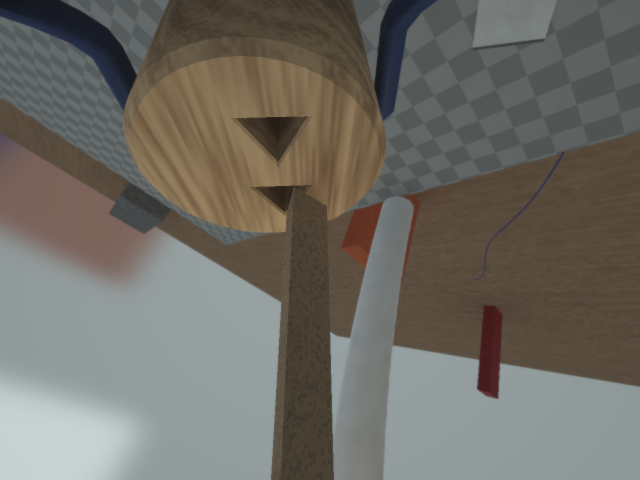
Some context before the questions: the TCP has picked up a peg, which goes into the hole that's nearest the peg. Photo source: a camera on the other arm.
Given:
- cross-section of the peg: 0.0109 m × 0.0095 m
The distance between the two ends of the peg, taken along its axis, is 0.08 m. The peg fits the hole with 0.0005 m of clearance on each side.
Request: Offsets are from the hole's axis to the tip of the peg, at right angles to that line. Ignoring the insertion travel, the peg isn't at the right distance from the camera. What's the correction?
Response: Bring it closer to the camera.

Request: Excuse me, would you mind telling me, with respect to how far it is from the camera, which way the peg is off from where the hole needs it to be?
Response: Too far from the camera

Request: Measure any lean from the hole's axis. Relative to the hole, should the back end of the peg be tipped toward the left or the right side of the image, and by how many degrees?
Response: Toward the right side, 3 degrees

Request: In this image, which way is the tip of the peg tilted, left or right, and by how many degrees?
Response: Right, 3 degrees

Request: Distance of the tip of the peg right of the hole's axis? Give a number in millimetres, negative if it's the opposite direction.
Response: 4.8

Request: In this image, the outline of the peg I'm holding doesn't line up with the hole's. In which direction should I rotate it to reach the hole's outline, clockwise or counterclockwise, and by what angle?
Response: Counterclockwise, 43°.

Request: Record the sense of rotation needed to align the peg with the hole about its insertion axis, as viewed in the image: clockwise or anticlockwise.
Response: anticlockwise
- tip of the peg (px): (302,202)
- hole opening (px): (282,197)
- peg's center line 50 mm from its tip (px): (296,451)
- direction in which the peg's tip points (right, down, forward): [0.00, -0.87, 0.49]

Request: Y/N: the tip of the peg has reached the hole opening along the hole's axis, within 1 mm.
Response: yes
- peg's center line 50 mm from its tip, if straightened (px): (311,451)
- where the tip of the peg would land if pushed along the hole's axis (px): (302,201)
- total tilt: 3°
